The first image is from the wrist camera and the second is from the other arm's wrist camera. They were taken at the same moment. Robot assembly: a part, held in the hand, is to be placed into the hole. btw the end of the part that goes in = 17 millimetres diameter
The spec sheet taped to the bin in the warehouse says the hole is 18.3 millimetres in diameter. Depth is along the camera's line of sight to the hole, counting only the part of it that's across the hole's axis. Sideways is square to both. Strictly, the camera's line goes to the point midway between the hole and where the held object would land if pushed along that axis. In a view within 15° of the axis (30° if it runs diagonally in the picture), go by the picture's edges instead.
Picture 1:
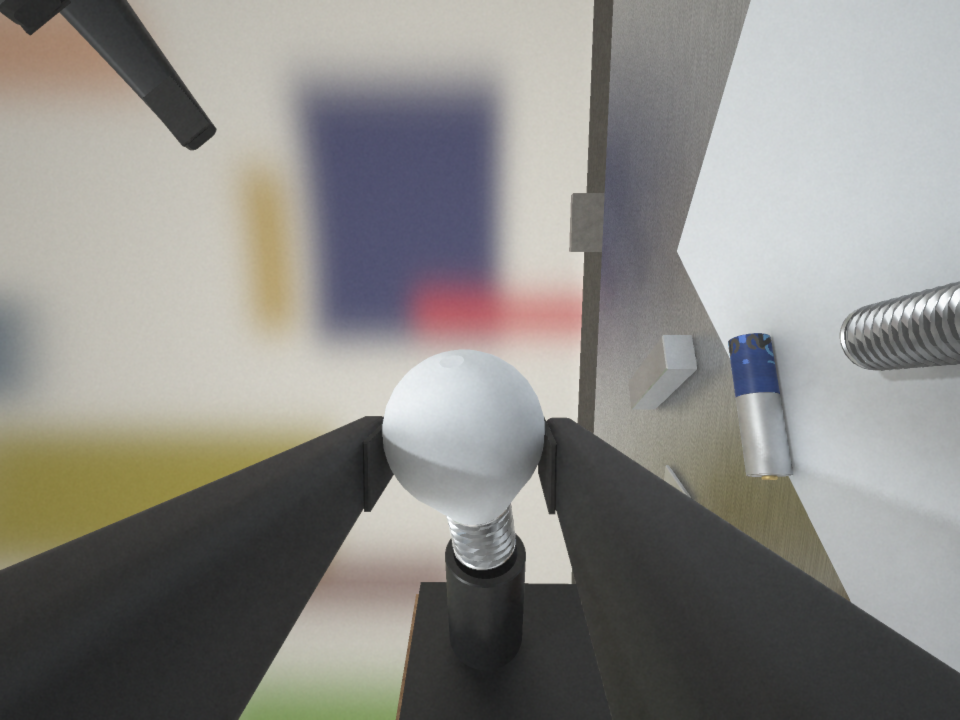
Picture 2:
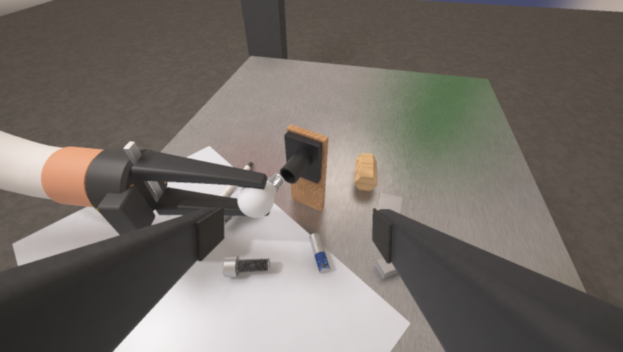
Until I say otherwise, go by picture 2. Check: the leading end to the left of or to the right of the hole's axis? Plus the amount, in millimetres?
left, 5.2 mm

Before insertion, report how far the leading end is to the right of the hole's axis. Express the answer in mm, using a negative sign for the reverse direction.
-5.2

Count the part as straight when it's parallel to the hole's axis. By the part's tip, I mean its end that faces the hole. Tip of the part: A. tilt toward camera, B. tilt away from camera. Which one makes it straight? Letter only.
A

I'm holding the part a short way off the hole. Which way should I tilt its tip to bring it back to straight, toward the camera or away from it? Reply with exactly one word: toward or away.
toward

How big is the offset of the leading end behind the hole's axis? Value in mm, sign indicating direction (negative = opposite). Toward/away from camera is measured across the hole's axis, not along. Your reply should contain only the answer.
3.1
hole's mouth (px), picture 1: [485, 551]
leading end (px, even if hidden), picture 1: [485, 544]
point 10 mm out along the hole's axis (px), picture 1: [485, 526]
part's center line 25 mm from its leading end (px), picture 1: [472, 474]
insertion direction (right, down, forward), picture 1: [0.00, 0.89, 0.45]
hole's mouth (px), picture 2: [288, 176]
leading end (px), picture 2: [278, 179]
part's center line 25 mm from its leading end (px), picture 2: [264, 192]
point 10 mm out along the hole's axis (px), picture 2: [283, 181]
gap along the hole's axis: 9.7 mm
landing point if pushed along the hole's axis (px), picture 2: [283, 174]
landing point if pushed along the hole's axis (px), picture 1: [485, 569]
